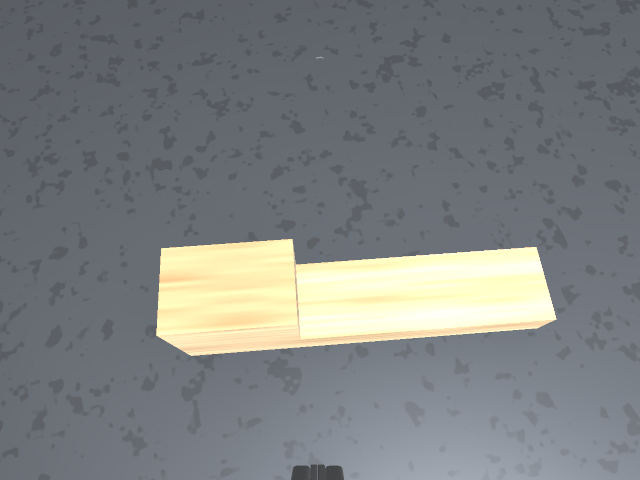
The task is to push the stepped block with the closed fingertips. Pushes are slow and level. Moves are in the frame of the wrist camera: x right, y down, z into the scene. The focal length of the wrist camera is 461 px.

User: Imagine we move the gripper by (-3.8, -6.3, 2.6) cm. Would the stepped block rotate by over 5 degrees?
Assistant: Yes.

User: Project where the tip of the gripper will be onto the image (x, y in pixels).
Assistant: (215, 270)

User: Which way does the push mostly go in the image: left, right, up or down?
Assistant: up
